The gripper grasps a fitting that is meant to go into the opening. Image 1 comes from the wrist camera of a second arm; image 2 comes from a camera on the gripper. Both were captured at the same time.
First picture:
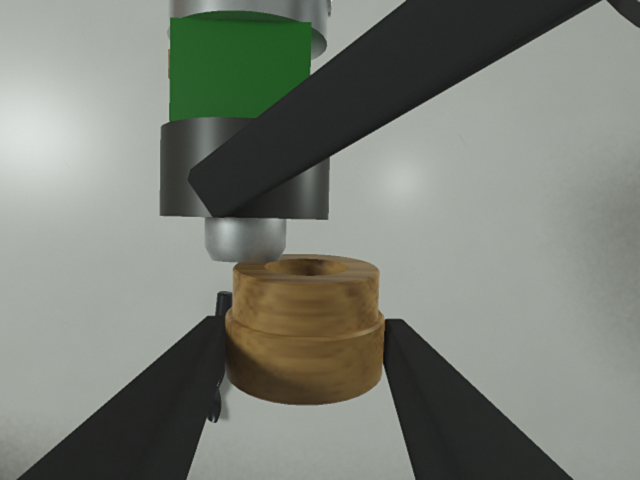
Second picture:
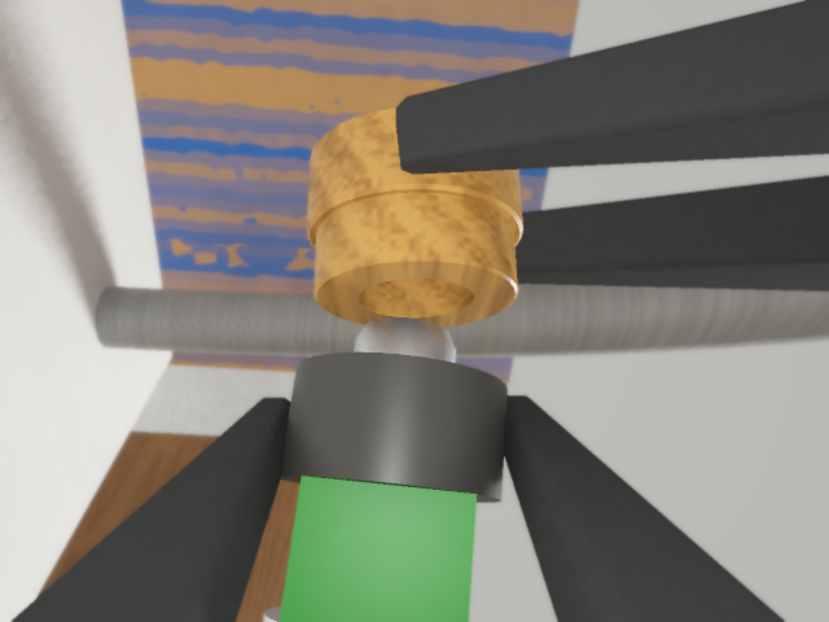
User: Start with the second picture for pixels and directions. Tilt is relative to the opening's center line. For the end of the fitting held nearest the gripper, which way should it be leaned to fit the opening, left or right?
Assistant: right
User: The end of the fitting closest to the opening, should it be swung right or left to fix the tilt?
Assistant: It should be swung left.
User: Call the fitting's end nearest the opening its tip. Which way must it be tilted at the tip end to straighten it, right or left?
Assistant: left
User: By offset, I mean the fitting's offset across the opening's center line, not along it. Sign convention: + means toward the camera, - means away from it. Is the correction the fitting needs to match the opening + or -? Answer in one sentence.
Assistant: The correction is +.
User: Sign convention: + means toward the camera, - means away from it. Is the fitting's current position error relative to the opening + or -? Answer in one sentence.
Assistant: The error is -.
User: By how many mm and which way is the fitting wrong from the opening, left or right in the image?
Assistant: 2 mm left
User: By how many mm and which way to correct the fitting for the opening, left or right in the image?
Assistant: 2 mm right
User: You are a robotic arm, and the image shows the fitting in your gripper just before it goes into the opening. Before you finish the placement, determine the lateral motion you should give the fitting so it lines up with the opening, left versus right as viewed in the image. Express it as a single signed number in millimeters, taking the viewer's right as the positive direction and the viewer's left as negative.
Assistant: +2 mm
